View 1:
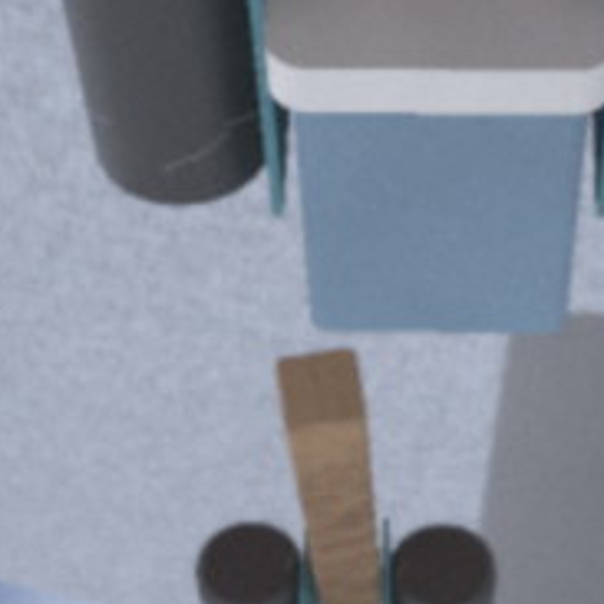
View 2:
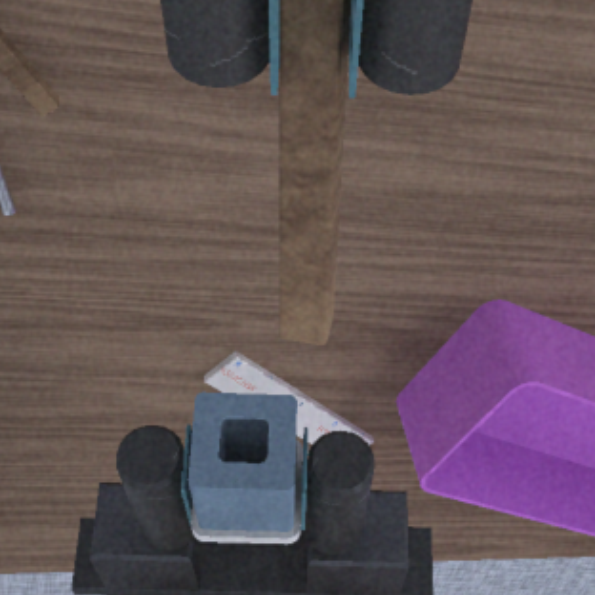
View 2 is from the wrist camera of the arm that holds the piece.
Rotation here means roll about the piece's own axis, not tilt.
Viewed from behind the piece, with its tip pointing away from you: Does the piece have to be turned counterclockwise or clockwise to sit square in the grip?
Counterclockwise
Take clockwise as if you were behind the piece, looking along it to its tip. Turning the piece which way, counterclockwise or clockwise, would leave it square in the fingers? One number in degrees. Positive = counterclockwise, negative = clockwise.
10
